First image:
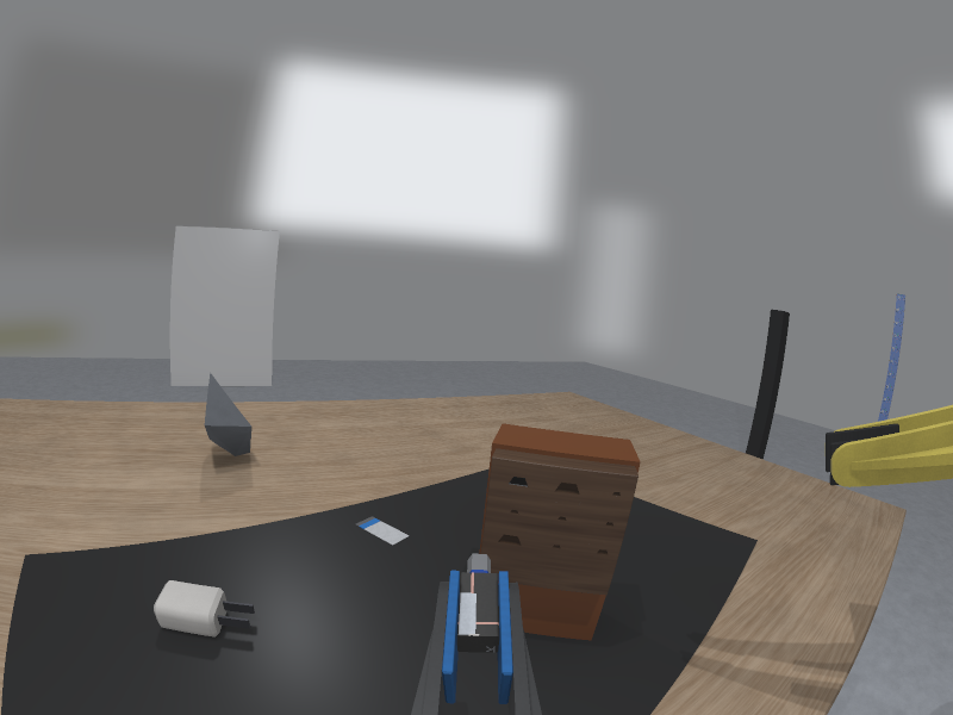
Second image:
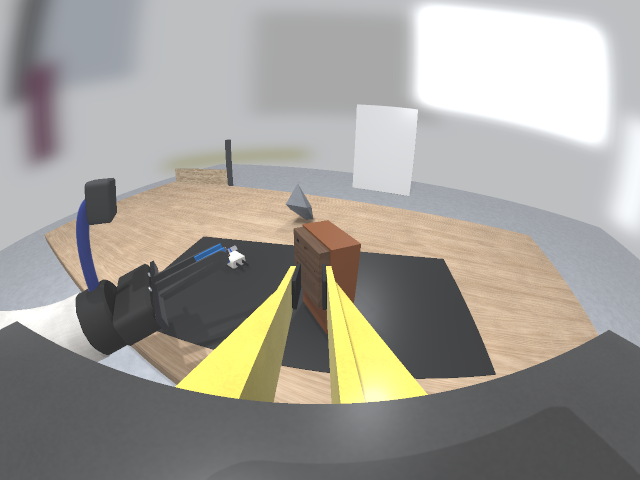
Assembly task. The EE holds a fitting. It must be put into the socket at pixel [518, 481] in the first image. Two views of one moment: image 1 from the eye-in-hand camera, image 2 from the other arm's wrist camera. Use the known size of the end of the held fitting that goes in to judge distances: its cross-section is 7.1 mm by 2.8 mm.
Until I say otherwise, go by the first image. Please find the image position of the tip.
x=479, y=556
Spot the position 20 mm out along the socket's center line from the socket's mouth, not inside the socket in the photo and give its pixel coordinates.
x=513, y=500
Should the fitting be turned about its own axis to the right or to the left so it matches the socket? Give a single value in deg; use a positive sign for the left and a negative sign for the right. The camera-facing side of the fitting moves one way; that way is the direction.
-2.6
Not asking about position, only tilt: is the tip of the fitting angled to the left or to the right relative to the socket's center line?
Left
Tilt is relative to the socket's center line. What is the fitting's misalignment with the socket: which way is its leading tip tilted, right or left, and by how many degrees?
Left, 13.2 degrees
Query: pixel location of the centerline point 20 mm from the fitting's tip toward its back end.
x=478, y=607
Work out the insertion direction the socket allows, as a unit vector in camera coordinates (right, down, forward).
[0.20, -0.12, 0.97]
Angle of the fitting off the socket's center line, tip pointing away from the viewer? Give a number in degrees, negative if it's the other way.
-10.3
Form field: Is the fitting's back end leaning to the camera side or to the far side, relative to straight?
The back end leans 10.3° to the far side.
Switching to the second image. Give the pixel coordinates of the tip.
x=236, y=247
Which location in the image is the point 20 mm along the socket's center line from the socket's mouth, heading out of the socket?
x=281, y=243
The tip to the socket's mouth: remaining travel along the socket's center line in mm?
70.3 mm
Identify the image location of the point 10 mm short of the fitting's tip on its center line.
x=228, y=251
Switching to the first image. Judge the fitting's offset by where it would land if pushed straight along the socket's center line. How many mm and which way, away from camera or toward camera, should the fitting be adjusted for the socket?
3.0 mm away from the camera.
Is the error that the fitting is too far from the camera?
No
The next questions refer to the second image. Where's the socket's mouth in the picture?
x=297, y=240
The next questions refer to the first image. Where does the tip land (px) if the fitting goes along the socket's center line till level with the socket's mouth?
x=509, y=472
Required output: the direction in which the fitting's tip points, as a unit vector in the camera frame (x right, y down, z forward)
[0.02, -0.34, 0.94]
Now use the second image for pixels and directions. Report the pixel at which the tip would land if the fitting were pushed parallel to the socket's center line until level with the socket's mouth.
x=296, y=236
